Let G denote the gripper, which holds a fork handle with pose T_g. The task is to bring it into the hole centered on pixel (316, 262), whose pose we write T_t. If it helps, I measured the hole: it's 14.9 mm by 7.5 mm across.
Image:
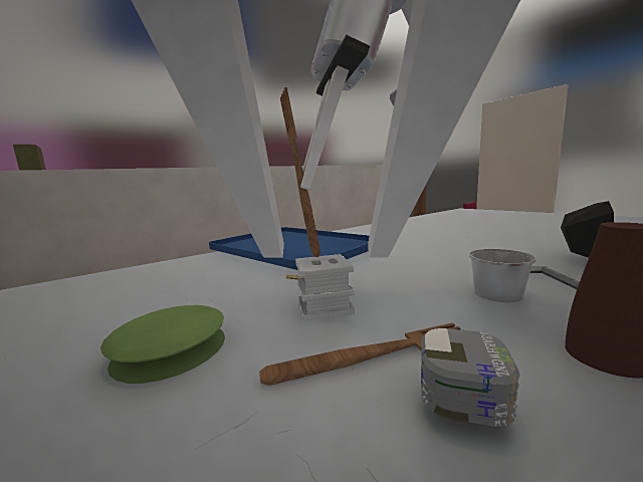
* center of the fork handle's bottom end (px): [316, 256]
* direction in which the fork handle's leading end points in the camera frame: [0.19, 0.98, 0.10]
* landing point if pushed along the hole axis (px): [316, 260]
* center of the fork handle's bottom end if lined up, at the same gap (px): [316, 258]
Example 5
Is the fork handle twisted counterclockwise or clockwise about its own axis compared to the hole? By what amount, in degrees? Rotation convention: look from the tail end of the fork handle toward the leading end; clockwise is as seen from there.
Unclear from this view: probably between 2.0° counterclockwise and 32.0° counterclockwise. I'd look again from closer, or from another side.
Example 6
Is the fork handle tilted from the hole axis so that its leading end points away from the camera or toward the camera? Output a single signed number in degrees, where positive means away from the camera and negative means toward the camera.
-6.4
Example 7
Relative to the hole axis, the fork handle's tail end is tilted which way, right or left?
left
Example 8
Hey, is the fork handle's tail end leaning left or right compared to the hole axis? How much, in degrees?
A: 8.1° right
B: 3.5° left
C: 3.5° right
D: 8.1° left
D
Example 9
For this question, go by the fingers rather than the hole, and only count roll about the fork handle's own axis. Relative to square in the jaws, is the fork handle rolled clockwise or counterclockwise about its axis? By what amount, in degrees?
Can't tell exactly from this view: probably between 1.0° clockwise and 29.0° counterclockwise. I'd look again from closer, or from another side.
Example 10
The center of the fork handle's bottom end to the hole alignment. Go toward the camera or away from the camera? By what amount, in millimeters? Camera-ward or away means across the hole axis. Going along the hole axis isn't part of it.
Can't tell exactly from this view: probably between 13.0 mm toward and 0.0 mm. A closer look or another angle would help.
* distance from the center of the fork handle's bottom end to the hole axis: 6.2 mm
